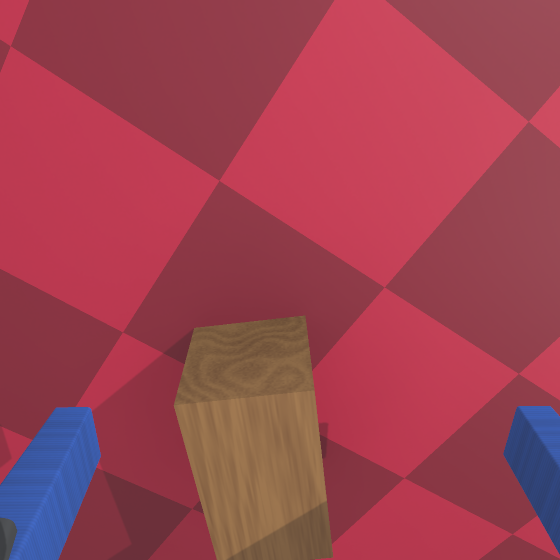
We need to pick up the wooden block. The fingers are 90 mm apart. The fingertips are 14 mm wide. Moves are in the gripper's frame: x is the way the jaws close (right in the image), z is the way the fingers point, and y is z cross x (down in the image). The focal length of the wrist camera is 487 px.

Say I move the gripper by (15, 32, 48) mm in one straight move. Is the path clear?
No.

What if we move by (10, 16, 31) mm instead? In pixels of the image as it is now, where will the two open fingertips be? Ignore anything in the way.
(175, 398) and (485, 398)

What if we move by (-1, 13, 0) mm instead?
(102, 475) and (494, 473)

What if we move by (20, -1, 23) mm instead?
(202, 364) and (546, 364)

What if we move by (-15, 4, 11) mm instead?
(49, 412) and (422, 411)
